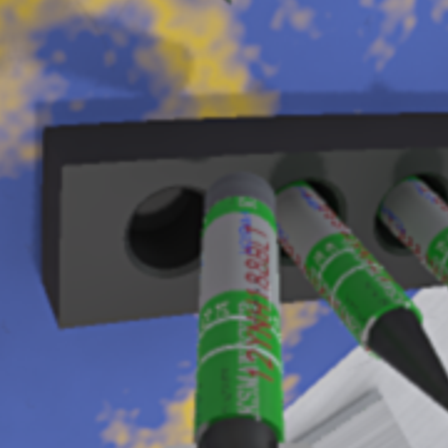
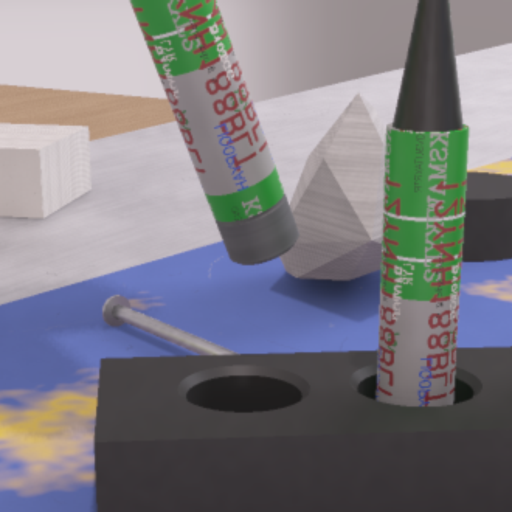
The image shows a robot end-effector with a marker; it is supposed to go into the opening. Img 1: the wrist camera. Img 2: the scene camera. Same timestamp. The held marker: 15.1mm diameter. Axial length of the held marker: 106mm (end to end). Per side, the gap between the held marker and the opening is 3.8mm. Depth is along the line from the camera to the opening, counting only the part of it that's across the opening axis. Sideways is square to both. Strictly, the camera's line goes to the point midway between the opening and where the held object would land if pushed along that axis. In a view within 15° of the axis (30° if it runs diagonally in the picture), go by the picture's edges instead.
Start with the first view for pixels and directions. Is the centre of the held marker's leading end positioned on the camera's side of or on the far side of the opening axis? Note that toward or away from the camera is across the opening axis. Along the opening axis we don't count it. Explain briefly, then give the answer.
The first view: leading end at (240, 199), opening at (175, 232)
The second view: leading end at (265, 249), opening at (244, 387)
Let g be the gap along the axis, d the offset away from the first view's camera, and s the offset to the right in the first view
s ≈ 16.6 mm
In the first view it looks 1.3 mm out along the axis: 0.56 g + 0.83 d - 0.05 s = 1.3
In the second view it looks 28.4 mm out along the axis: 0.93 g - 0.27 d + 0.23 s = 28.4
Solving: g = 22.7 mm, d = -12.8 mm
Answer: camera's side

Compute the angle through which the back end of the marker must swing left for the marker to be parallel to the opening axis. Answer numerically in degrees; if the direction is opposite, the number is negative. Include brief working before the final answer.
Leading end at (240, 199)
50 mm back along its center line: (239, 352)
If it were straight, that would be at (337, 325)
The difference has a component of 96.7 px left
At about 5.59 px/mm, that's 96.7 / 5.59 = 17.3 mm
Its back end leans asin(17.3 / 50) = 20° that way, so its leading end points right
Answer: -20
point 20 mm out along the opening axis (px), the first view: (201, 274)
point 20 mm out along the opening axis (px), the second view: (243, 289)
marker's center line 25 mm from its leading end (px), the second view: (224, 138)
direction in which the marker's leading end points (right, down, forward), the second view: [0.34, 0.83, 0.45]
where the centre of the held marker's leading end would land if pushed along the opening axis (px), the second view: (265, 353)
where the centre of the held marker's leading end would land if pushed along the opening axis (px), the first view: (206, 156)
